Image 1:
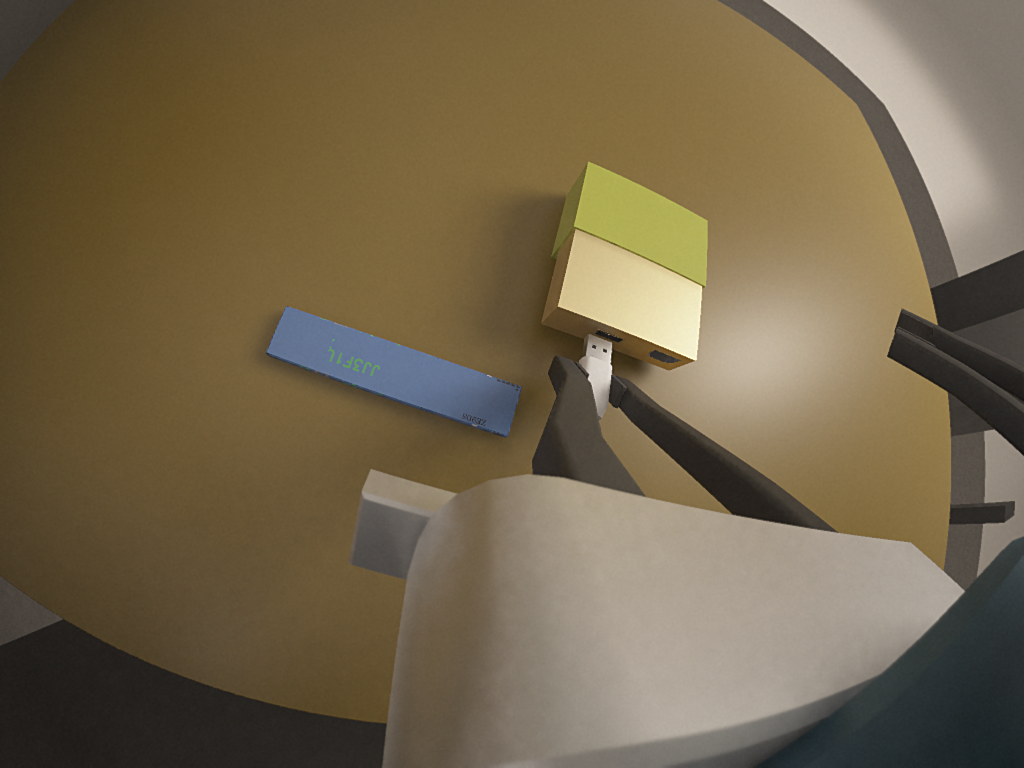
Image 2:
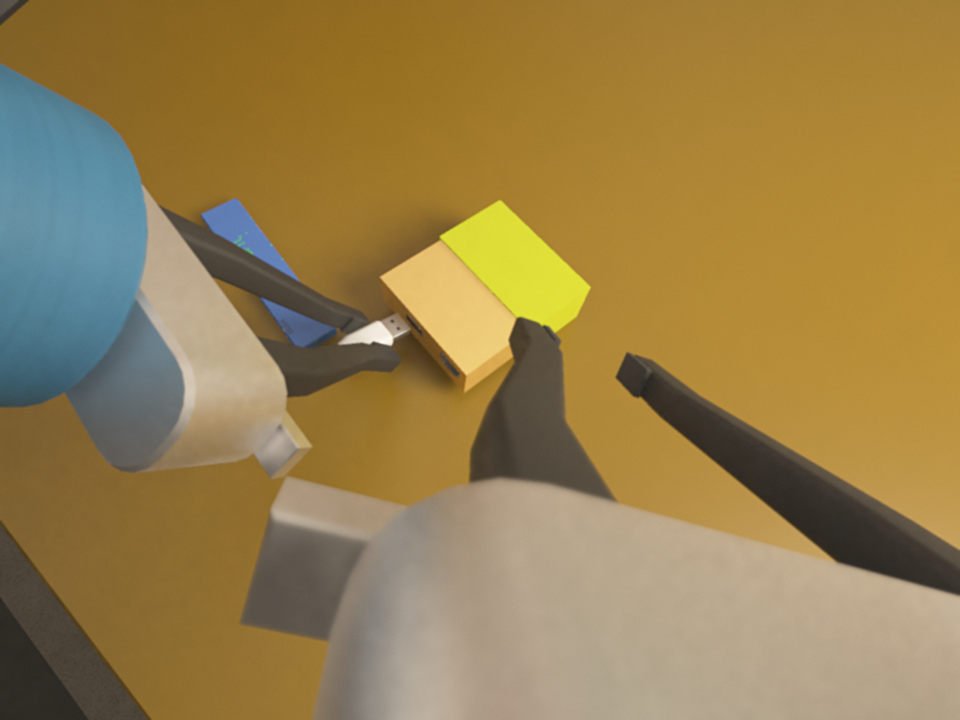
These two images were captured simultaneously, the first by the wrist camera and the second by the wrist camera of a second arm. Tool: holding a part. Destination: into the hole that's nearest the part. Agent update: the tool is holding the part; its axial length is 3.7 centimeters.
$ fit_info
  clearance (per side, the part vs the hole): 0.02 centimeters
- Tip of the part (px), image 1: (598, 340)
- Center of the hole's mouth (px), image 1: (608, 336)
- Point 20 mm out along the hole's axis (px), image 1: (601, 378)
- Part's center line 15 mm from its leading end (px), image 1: (595, 369)
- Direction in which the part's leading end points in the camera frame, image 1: [0.20, -0.88, 0.44]
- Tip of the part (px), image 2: (403, 323)
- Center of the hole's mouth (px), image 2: (414, 325)
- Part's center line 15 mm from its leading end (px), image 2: (379, 335)
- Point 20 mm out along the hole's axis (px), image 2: (382, 346)
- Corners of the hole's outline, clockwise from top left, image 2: (407, 314), (421, 331), (421, 336), (407, 319)
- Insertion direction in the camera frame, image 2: [0.76, -0.55, 0.34]
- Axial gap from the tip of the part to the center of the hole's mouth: 3.4 mm
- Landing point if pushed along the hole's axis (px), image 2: (409, 319)
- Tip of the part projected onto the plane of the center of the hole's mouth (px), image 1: (599, 333)

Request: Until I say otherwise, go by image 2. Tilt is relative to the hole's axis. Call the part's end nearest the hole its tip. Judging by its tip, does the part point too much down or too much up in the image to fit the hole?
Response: down

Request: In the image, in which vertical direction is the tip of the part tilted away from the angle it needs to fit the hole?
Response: Down

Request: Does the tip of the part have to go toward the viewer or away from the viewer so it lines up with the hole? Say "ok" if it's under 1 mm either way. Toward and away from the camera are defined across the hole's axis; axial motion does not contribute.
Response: Toward

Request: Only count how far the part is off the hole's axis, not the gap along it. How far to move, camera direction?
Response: 2.2 mm toward the camera.

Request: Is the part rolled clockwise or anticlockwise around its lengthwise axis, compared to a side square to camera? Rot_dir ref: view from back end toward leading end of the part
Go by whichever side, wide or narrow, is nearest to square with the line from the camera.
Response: Anticlockwise

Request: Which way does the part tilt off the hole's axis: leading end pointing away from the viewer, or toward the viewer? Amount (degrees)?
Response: 10 degrees away

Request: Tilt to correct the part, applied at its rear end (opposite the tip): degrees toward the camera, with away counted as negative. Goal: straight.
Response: -10°

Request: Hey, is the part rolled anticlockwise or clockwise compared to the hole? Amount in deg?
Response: 0 degrees

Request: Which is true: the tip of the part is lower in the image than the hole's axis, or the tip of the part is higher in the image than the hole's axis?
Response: Higher

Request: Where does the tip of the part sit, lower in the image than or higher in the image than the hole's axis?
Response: Higher
